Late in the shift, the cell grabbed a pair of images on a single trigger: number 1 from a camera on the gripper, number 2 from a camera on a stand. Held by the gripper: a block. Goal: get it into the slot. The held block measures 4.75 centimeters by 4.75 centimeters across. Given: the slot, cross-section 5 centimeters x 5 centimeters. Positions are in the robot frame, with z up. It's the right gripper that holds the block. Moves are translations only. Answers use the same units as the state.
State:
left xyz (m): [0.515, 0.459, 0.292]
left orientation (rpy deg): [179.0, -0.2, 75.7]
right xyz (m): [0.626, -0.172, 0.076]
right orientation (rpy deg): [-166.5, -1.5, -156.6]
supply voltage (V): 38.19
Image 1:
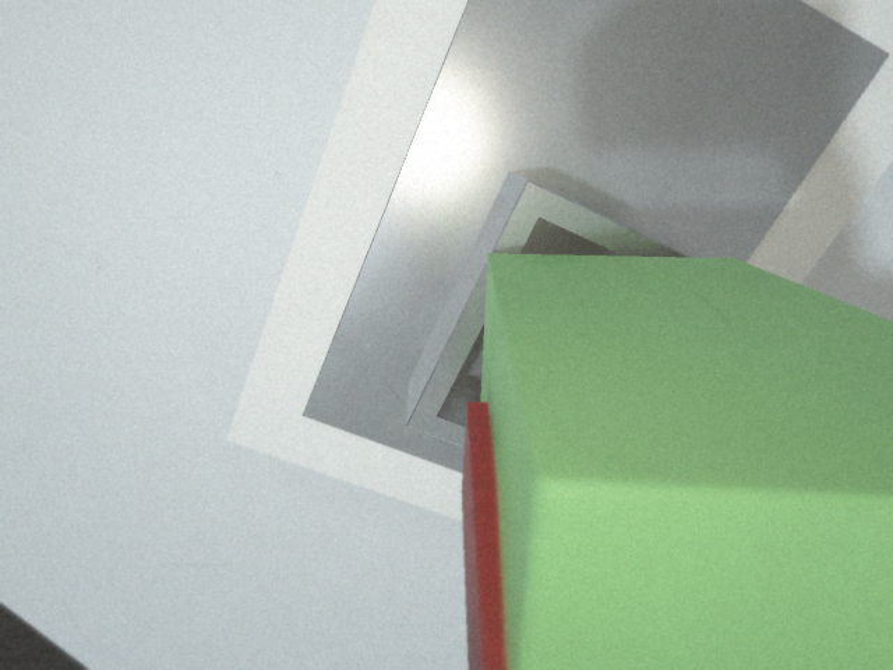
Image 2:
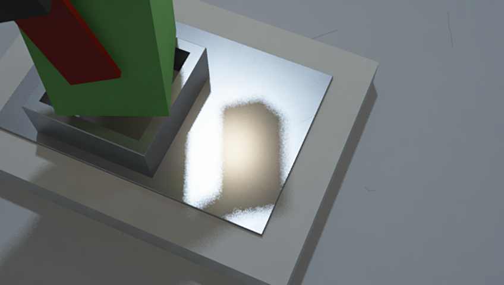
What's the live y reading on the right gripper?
-0.172 m

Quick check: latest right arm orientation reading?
[-166.5, -1.5, -156.6]

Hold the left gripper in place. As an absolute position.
[0.515, 0.459, 0.292]
